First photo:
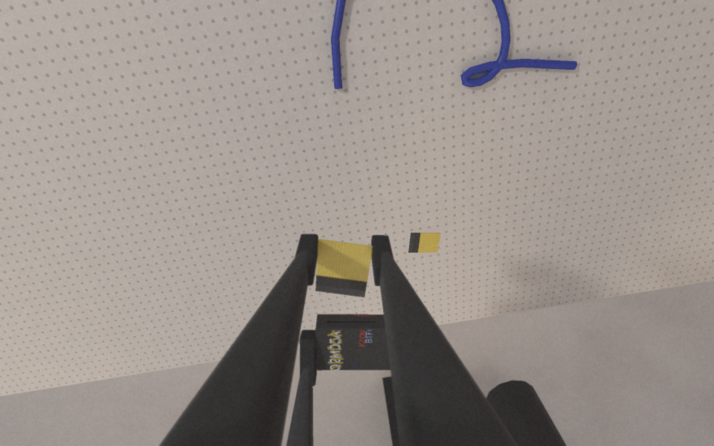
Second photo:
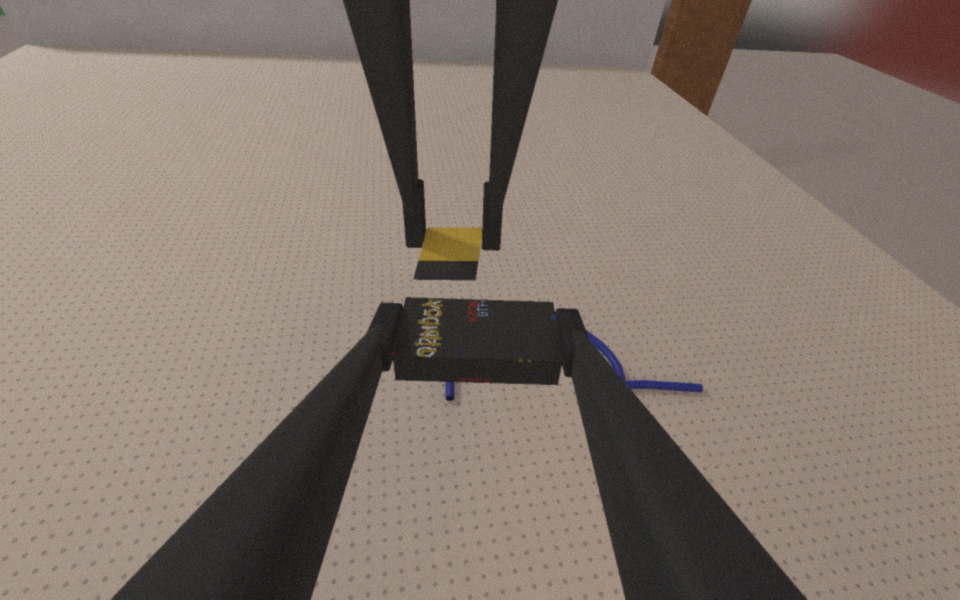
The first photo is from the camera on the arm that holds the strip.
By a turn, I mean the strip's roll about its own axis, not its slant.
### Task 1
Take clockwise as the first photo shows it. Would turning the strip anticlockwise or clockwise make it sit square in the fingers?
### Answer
anticlockwise
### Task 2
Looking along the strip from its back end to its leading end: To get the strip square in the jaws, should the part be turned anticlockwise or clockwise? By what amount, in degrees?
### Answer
anticlockwise, 6°
